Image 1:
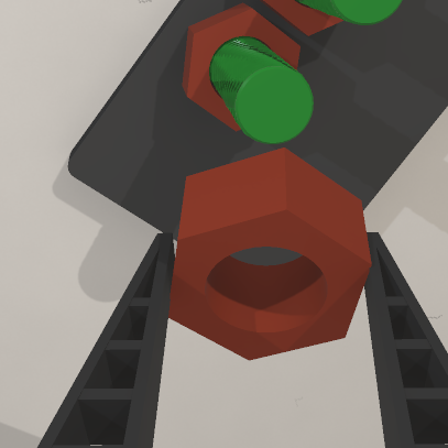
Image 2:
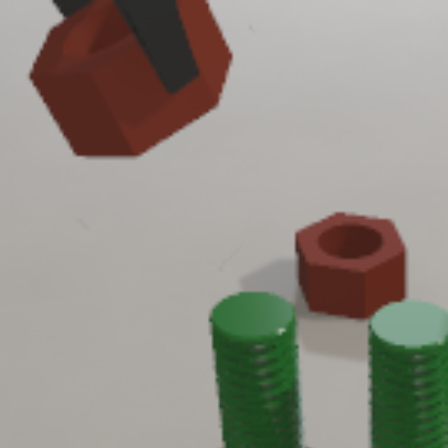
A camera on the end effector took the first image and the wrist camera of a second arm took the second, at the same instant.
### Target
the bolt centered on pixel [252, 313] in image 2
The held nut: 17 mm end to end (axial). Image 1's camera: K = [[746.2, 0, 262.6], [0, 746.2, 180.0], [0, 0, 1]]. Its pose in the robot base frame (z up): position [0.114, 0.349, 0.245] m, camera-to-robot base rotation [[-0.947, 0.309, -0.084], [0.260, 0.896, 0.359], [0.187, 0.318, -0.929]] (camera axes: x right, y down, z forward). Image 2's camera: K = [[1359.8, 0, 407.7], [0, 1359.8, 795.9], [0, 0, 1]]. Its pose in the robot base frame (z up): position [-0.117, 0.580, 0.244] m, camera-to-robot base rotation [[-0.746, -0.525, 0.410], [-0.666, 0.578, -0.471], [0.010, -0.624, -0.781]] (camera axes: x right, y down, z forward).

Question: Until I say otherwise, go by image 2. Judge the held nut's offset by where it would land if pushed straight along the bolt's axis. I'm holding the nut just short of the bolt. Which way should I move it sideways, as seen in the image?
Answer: Right.
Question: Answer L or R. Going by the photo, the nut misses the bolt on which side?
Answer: L
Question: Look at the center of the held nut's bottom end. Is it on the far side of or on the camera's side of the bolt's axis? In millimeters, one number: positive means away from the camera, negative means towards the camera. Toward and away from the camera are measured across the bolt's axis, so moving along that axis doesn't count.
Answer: 4.7
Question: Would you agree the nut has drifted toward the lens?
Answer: No
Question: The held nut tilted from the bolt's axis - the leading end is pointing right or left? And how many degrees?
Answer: Right, 22°
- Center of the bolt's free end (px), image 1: (275, 106)
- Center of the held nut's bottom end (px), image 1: (266, 225)
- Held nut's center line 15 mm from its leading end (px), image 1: (266, 283)
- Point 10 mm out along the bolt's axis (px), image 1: (284, 116)
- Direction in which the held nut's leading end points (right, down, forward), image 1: [0.00, -0.61, 0.79]
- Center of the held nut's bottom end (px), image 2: (155, 107)
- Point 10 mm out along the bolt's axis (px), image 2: (249, 272)
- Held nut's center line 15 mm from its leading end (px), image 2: (115, 33)
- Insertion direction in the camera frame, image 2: [-0.01, 0.62, 0.78]
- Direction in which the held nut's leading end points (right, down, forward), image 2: [0.36, 0.56, 0.75]
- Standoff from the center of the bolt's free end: 43.8 mm
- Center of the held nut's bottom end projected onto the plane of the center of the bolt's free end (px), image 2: (181, 307)
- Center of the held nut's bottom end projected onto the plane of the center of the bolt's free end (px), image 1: (231, 157)
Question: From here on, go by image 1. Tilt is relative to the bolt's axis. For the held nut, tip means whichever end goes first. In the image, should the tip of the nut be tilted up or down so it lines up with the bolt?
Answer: down
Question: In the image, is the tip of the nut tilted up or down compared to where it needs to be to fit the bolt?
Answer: up
